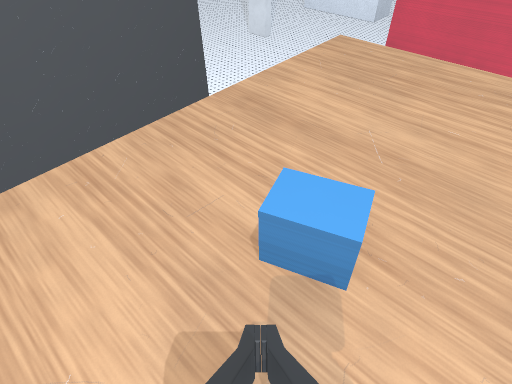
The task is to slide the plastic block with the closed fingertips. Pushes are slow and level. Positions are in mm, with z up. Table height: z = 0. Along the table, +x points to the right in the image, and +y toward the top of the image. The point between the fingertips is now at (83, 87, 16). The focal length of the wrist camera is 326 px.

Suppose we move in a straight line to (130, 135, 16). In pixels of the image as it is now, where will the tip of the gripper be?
(351, 242)

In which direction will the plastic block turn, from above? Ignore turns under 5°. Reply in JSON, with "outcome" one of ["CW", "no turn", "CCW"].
{"outcome": "CCW"}

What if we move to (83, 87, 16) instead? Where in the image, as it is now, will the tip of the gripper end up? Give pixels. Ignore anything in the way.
(261, 338)

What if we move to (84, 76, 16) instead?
(265, 366)

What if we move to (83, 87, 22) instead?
(262, 332)

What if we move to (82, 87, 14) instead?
(258, 340)
